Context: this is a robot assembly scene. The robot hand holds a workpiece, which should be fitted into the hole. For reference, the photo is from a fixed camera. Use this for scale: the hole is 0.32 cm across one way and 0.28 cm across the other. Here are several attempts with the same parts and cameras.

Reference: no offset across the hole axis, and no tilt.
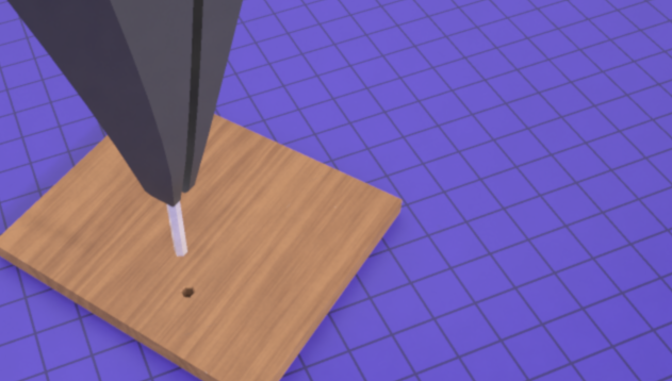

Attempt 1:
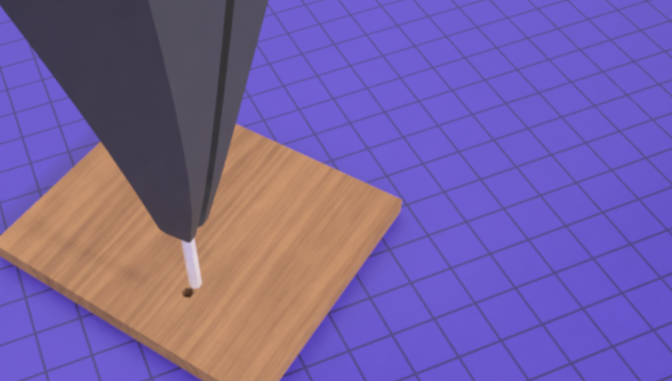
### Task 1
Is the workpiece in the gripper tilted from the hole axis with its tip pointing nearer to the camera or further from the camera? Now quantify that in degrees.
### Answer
1.1° nearer
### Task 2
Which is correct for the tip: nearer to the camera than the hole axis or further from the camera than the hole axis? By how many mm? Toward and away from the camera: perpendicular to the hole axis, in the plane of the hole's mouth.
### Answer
4.6 mm nearer
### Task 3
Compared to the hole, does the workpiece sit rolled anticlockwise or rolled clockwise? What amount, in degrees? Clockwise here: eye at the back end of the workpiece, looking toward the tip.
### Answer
6.4° anticlockwise
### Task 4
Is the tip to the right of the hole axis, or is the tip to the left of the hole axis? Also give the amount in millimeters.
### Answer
2.2 mm right
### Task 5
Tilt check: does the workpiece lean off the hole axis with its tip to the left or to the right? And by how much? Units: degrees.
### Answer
1.0° right
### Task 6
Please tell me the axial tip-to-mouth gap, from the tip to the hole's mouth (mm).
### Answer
9.2

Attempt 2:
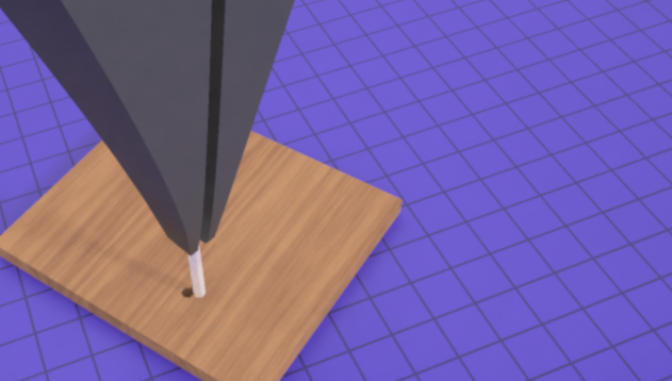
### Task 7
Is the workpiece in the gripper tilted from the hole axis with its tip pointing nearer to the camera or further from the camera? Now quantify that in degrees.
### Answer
0.0°
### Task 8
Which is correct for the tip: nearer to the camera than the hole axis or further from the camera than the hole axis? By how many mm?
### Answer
1.5 mm nearer
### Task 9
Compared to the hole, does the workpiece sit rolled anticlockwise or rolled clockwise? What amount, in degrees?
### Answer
2.3° clockwise
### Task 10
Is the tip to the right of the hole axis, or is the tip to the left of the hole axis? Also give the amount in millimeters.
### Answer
2.9 mm right
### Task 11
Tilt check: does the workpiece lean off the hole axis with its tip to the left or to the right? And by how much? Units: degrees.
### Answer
0.0°
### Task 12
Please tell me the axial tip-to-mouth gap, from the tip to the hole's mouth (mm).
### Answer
0.7

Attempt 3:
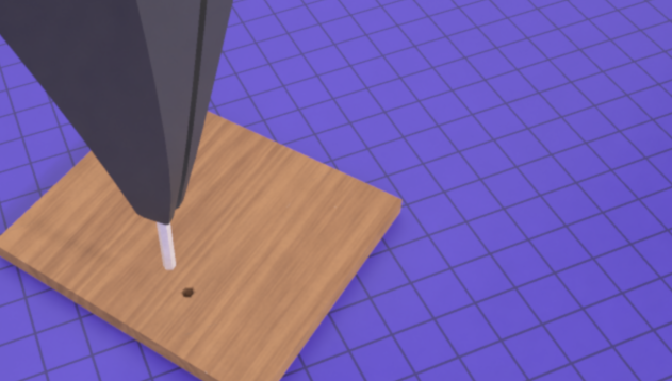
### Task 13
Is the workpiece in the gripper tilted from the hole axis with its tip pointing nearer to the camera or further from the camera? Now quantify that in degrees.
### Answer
1.5° further
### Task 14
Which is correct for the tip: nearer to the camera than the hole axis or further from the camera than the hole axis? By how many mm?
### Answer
1.2 mm further
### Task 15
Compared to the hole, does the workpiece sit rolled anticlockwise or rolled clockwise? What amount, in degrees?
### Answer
5.9° anticlockwise
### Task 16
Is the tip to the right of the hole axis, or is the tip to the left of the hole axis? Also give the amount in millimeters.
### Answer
3.2 mm left
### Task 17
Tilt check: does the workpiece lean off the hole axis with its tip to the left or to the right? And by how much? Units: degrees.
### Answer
1.3° left
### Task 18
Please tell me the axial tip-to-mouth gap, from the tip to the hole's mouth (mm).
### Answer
10.2

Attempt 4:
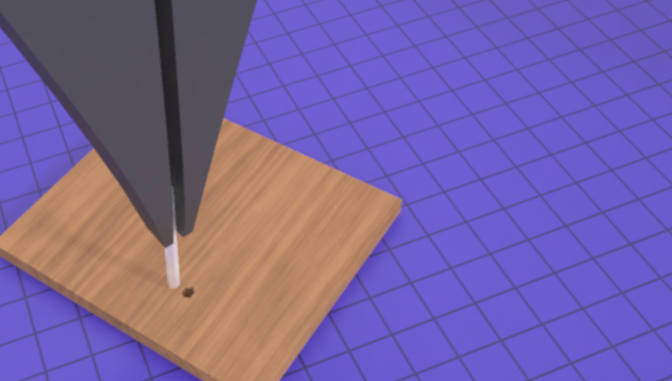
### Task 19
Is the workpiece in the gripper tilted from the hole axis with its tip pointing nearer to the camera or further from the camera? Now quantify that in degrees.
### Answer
3.0° further
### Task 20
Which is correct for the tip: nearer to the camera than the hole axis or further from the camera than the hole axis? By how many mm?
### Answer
2.1 mm further
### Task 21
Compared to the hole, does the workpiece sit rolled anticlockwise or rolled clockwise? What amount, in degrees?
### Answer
0.5° clockwise
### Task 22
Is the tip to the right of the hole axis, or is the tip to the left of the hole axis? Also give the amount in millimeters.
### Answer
3.0 mm left
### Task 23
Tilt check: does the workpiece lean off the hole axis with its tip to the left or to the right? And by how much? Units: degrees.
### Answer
3.1° left
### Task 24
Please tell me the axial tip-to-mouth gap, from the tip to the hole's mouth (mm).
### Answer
1.2

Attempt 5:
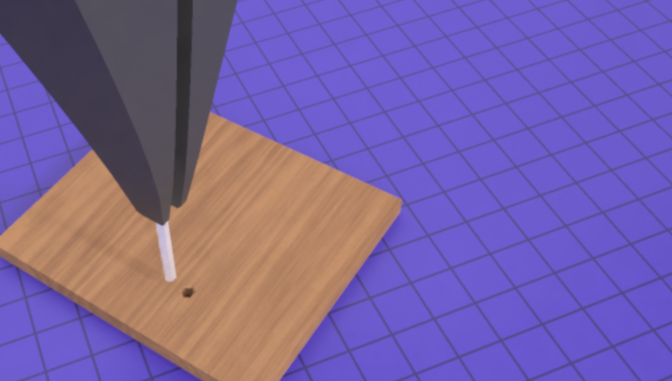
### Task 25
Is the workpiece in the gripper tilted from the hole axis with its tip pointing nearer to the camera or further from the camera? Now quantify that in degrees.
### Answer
10.2° nearer
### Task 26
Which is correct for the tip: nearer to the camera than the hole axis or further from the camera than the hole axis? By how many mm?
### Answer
3.4 mm further
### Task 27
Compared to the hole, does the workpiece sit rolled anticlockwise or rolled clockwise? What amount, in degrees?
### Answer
0.0°
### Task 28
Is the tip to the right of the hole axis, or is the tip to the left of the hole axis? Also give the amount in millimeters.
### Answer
3.6 mm left
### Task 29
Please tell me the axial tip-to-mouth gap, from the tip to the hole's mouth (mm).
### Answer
2.2

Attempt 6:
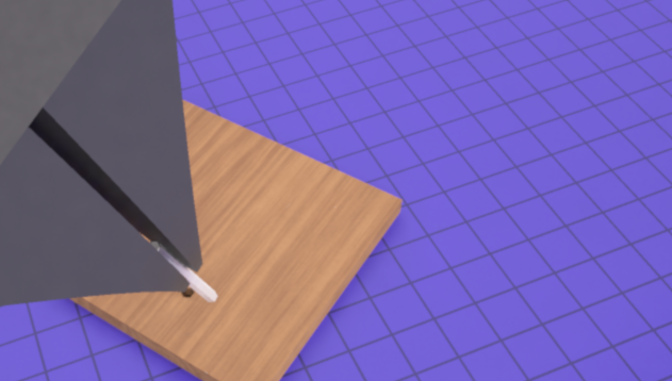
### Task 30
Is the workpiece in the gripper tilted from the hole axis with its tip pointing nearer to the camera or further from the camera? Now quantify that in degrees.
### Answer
15.6° further
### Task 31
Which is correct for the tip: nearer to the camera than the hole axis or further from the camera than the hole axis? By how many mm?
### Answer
4.5 mm nearer
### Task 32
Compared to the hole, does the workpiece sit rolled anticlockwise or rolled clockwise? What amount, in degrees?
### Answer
0.5° anticlockwise
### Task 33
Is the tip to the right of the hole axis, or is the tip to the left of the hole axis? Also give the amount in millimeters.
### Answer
5.7 mm right
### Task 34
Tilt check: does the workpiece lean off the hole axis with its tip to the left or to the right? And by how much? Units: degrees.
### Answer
16.0° right
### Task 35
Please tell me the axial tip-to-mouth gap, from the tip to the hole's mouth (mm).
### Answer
3.0

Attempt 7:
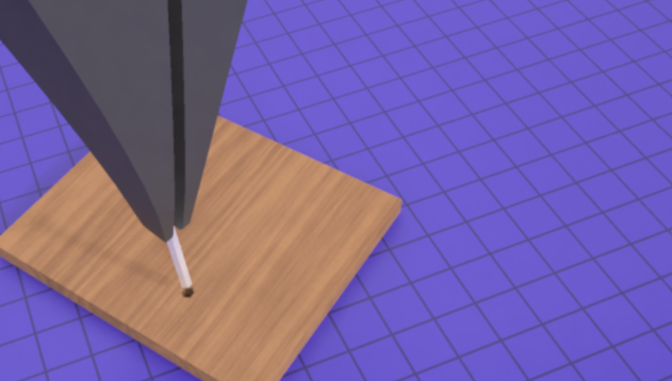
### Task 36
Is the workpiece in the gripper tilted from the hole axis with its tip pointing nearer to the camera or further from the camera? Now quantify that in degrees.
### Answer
3.8° nearer
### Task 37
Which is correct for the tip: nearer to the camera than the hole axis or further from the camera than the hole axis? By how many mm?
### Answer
0.0 mm
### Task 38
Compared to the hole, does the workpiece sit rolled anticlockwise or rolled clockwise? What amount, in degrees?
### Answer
9.6° clockwise
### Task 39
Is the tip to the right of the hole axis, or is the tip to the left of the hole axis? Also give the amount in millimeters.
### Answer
0.0 mm
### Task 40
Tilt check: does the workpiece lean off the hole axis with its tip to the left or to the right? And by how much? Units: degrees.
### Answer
5.3° right
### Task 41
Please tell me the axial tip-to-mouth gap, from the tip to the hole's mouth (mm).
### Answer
3.3
